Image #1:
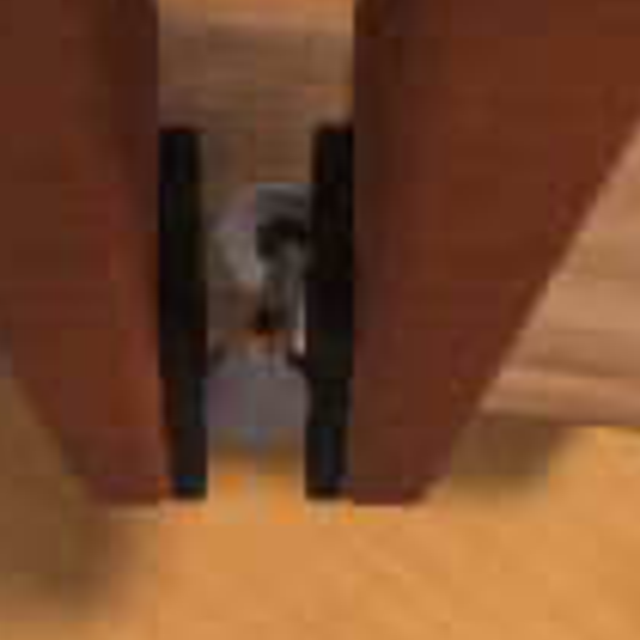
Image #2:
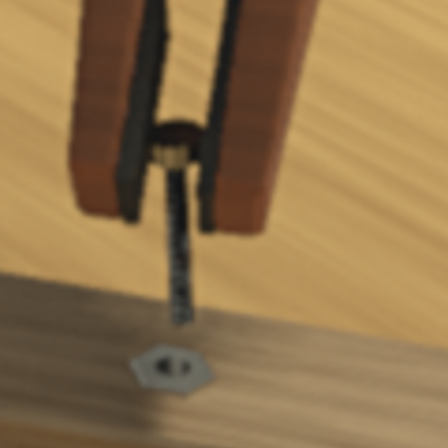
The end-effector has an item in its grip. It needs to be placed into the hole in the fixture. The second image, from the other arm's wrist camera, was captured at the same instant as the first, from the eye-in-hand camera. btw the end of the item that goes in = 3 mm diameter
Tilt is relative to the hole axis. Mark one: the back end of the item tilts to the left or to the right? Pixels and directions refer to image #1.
left

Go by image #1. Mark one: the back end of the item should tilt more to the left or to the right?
right

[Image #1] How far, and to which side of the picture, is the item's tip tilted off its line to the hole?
6° to the right

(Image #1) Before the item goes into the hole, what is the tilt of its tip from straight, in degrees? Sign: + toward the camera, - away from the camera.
+3°

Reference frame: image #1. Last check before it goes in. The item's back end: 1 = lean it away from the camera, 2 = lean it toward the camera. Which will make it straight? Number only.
2

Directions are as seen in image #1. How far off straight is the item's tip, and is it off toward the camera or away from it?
3°, toward the camera
